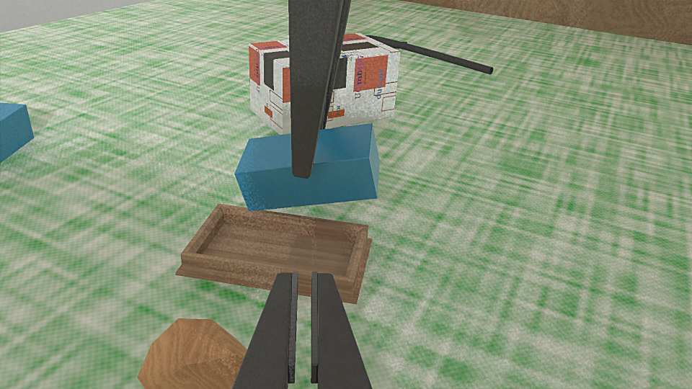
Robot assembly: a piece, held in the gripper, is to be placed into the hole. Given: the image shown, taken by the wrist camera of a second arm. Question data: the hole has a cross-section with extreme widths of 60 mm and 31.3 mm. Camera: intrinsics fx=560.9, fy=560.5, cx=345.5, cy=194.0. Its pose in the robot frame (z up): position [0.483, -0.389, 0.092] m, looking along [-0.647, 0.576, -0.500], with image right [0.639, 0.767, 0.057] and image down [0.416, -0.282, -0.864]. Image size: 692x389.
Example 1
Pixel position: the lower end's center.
[315, 186]
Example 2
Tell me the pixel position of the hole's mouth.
[279, 238]
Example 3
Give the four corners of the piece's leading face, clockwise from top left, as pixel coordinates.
[261, 175], [380, 162], [377, 199], [249, 211]
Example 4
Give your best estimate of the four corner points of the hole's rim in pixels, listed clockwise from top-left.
[223, 209], [357, 228], [345, 273], [194, 249]
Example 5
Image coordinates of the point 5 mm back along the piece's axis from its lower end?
[313, 177]
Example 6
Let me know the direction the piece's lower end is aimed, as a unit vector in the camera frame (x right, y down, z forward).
[0.19, 0.78, 0.59]
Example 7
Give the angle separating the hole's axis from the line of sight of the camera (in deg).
55.3°
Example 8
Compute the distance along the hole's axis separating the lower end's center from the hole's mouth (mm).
13.6 mm
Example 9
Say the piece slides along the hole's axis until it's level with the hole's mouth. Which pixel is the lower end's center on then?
[314, 213]
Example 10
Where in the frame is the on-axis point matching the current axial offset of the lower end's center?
[279, 210]
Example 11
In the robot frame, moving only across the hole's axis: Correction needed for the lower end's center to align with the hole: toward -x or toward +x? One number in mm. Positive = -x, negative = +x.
-7.5
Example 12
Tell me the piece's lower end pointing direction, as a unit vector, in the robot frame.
[0.07, 0.27, -0.96]
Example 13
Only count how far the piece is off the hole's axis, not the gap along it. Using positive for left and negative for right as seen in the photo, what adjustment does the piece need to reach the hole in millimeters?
+14.7 mm
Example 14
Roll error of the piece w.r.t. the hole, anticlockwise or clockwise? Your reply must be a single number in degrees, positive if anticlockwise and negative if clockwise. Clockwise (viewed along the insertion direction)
4.5
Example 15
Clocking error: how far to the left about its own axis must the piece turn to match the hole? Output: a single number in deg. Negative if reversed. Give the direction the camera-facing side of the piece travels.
4.5
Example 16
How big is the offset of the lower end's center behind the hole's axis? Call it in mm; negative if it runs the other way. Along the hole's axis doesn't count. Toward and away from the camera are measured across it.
20.0
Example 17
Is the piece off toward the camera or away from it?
away
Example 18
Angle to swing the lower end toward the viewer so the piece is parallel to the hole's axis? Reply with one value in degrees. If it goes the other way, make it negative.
6.0
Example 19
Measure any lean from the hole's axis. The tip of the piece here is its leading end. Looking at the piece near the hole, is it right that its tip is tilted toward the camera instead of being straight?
No
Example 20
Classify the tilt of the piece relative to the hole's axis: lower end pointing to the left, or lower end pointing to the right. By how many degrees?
Right, 14.9°
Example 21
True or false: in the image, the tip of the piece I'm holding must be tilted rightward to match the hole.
False
